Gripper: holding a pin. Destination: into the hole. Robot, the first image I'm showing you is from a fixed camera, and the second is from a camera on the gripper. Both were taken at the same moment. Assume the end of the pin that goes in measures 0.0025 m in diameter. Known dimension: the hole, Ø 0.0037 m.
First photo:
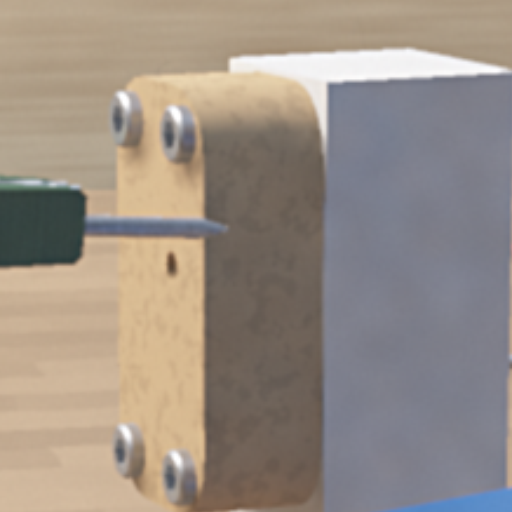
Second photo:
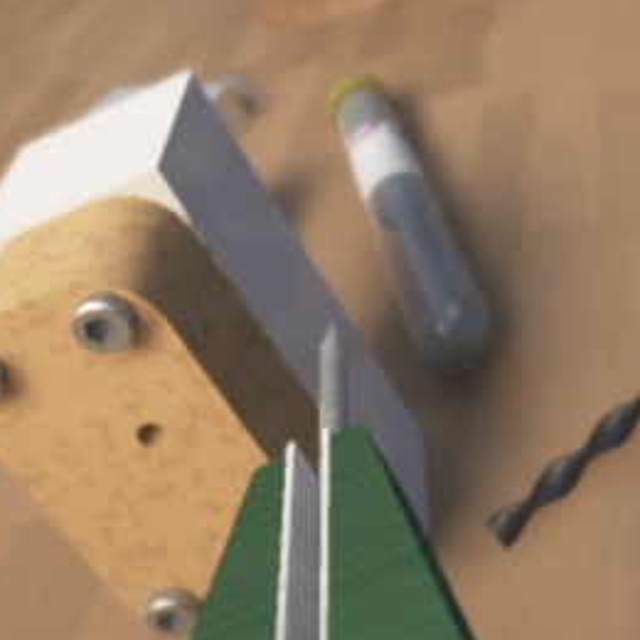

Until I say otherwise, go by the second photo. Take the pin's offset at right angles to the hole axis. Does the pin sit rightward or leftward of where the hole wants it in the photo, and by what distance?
Rightward, 17.2 mm

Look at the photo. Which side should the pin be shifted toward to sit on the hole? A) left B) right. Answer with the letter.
A

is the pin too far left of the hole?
no

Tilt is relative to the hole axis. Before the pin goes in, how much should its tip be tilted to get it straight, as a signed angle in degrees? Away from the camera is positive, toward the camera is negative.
-7°

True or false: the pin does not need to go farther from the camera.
False

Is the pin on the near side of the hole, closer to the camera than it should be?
Yes

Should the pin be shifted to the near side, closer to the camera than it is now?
No
